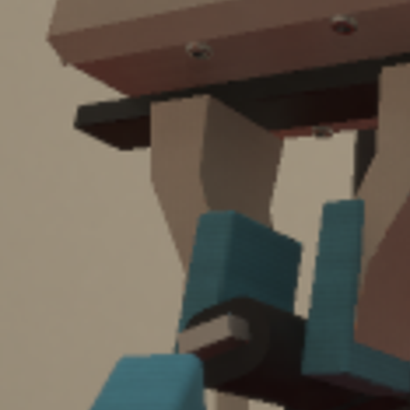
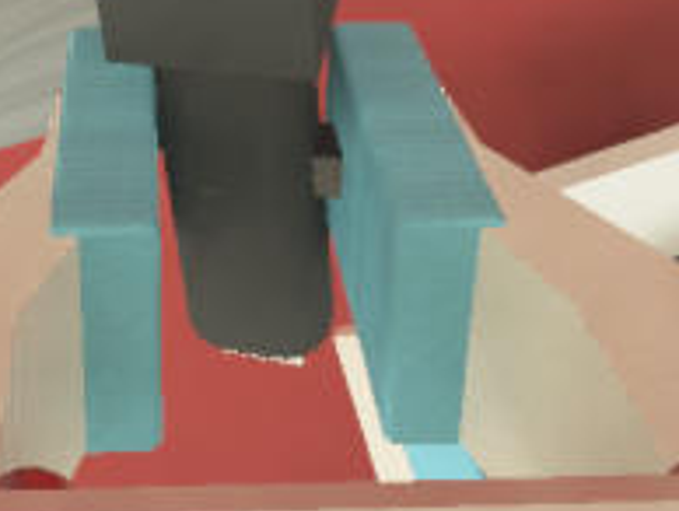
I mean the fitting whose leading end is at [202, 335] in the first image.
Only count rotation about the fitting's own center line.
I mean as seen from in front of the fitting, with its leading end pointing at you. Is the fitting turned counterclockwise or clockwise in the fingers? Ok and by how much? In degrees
Counterclockwise, 19.2°
